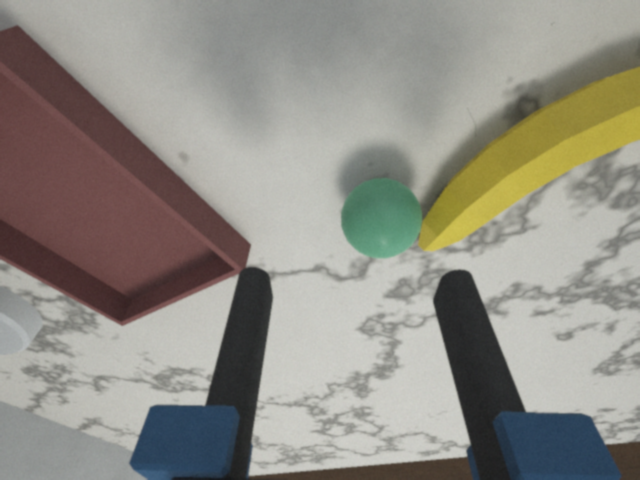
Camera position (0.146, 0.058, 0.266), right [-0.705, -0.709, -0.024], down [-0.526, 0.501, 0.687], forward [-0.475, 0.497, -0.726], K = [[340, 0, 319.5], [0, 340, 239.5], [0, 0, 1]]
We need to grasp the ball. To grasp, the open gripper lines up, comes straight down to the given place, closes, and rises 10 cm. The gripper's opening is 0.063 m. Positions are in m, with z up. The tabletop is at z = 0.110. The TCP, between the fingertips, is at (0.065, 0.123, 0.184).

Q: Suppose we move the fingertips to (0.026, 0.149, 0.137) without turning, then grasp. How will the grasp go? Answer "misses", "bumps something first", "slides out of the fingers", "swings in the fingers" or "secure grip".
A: misses
